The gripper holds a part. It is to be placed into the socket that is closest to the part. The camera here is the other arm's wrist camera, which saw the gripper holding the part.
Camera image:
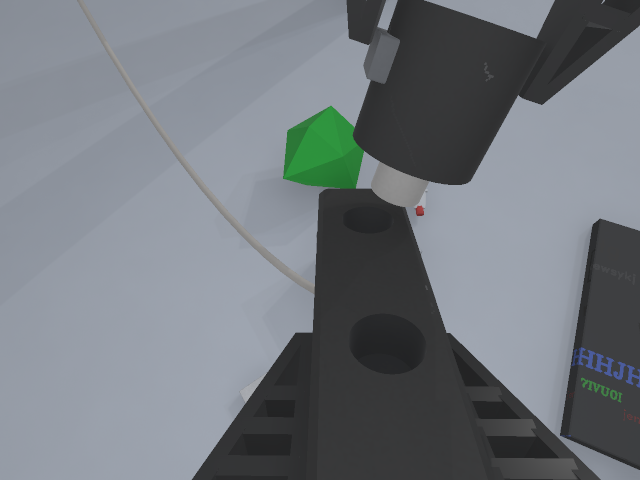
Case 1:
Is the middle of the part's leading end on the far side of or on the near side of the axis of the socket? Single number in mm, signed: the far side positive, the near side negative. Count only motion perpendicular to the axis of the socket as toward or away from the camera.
2.7
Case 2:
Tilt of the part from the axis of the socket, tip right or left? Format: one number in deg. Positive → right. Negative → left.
-17
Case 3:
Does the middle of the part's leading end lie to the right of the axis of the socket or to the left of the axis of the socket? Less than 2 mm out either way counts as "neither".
right
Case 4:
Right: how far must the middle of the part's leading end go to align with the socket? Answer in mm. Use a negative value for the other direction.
-5.5
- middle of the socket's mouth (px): (367, 219)
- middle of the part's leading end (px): (394, 193)
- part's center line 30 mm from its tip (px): (456, 51)
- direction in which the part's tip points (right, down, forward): [-0.27, 0.79, 0.55]
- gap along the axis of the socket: 5.5 mm
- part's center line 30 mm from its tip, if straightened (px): (409, 44)
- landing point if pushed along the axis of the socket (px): (392, 214)
